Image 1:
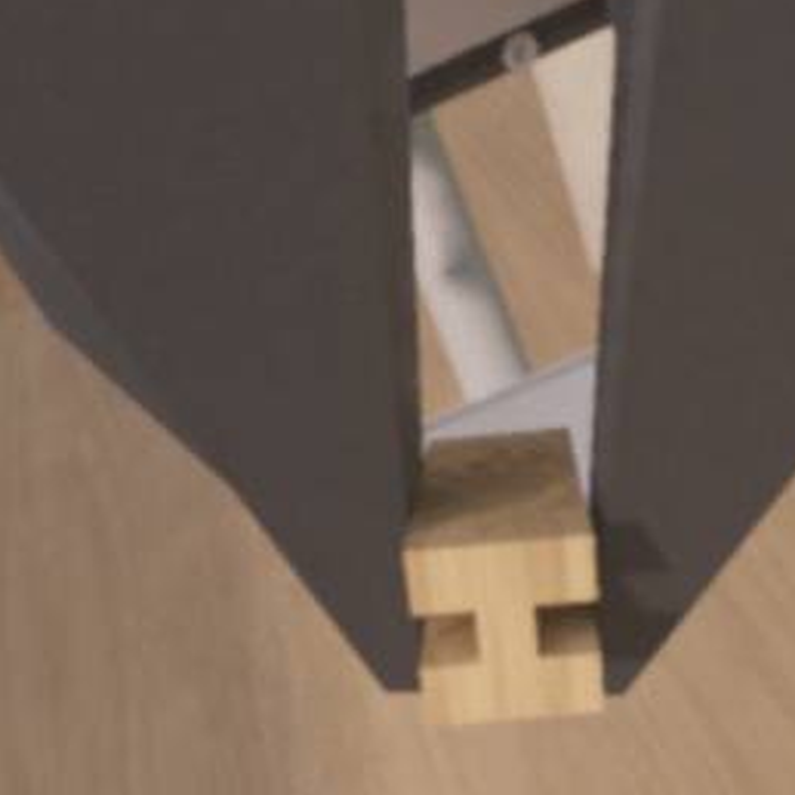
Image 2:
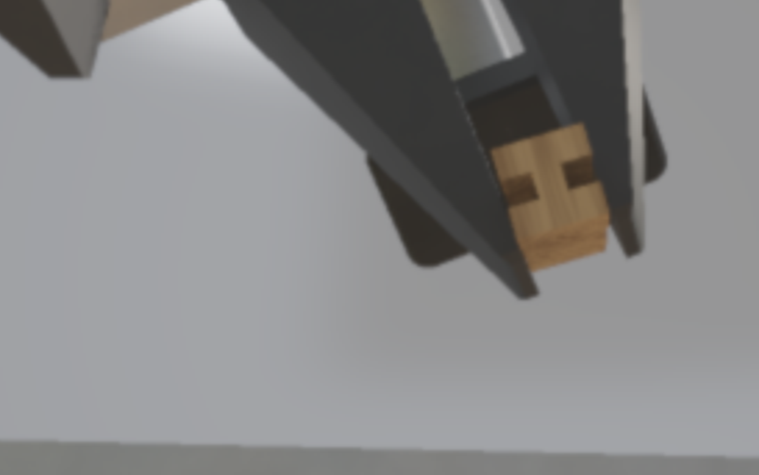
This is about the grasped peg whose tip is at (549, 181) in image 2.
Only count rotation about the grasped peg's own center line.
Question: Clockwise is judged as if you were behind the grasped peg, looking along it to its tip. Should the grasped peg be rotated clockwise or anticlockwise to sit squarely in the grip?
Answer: Clockwise
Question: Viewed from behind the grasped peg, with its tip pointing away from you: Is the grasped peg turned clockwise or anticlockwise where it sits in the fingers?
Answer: Anticlockwise
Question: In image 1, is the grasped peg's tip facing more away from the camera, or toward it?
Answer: Away
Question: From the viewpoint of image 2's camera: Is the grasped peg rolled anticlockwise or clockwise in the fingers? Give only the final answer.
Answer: Clockwise
